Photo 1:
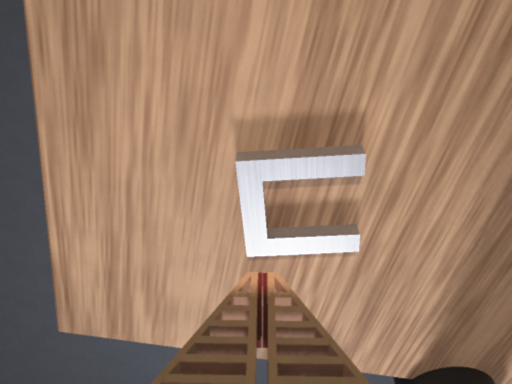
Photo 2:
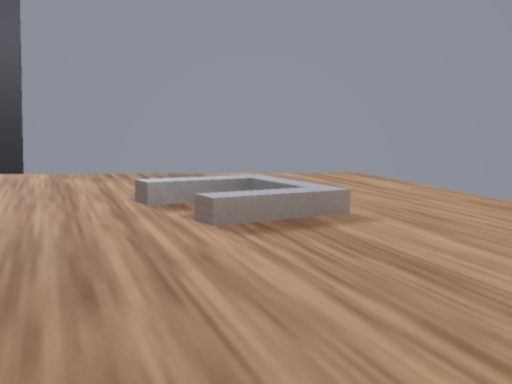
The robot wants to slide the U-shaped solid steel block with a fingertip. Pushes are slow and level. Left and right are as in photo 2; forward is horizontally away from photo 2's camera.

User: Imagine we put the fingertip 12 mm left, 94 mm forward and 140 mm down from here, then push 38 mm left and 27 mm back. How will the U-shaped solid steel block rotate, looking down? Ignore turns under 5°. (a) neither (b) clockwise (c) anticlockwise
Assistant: c
